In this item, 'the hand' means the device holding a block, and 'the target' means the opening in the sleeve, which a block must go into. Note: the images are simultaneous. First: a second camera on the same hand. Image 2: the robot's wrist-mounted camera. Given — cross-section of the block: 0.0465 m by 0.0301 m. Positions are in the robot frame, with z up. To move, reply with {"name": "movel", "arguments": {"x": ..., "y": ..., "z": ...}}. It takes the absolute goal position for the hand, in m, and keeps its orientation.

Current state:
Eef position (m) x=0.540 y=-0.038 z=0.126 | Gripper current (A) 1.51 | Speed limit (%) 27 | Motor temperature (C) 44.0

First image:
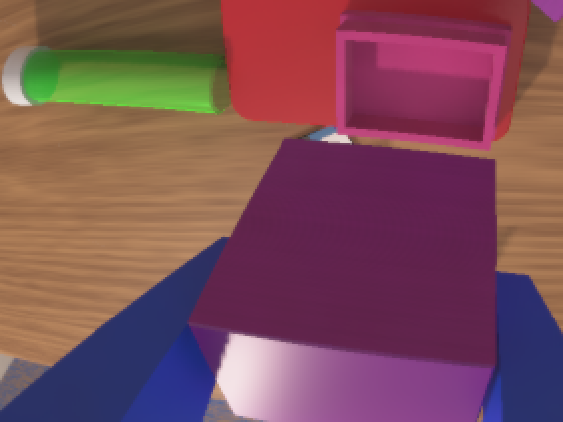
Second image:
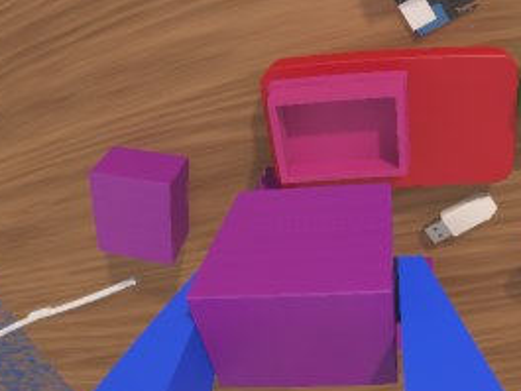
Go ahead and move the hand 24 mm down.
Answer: {"name": "movel", "arguments": {"x": 0.540, "y": -0.038, "z": 0.102}}
